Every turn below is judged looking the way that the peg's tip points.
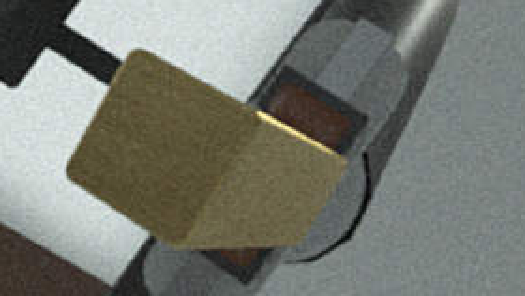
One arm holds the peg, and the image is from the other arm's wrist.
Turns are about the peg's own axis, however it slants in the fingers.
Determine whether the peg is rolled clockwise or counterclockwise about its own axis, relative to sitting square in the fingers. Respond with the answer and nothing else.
Clockwise
